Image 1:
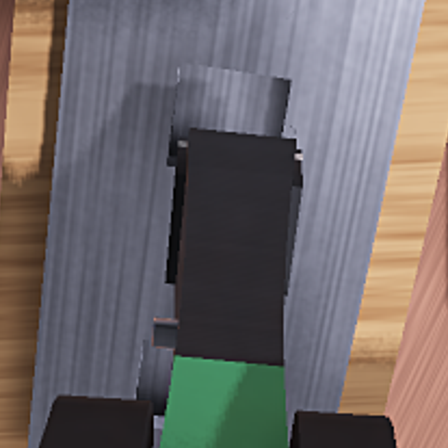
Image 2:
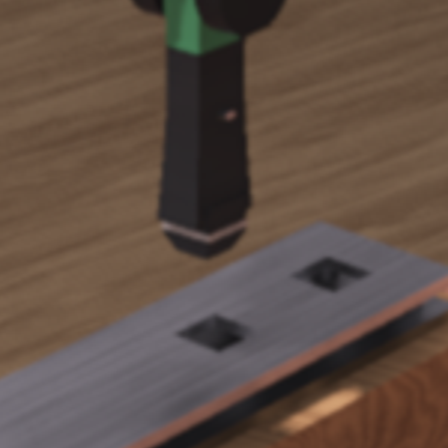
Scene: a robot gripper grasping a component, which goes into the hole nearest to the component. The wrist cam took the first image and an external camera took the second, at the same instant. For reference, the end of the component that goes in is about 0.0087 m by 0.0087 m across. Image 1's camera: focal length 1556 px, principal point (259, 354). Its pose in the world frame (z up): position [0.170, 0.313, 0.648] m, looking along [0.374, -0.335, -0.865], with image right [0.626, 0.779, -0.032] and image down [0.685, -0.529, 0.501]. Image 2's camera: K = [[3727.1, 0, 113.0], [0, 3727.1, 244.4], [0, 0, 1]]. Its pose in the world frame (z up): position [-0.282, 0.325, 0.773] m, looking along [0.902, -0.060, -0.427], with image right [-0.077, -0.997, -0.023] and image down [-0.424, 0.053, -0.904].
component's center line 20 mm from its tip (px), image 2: (205, 119)
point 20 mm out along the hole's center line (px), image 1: (213, 229)
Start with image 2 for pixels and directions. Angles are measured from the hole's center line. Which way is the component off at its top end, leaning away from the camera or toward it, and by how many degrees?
Away from the camera, 3°
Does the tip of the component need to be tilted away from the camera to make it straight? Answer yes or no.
yes
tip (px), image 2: (204, 250)
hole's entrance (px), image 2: (216, 332)
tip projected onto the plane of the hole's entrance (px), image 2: (205, 333)
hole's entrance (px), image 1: (228, 123)
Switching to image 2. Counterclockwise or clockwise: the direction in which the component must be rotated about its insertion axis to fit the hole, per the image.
clockwise
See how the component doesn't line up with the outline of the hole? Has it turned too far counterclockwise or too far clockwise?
counterclockwise
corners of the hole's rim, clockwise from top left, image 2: (173, 334), (214, 313), (260, 331), (219, 352)
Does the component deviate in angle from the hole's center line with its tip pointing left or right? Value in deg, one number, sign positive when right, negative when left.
-1
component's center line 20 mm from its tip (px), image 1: (227, 324)
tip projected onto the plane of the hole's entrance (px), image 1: (243, 111)
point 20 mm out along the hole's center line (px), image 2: (215, 208)
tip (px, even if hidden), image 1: (235, 178)
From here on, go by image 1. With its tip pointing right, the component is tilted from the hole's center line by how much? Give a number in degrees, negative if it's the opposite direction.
-1
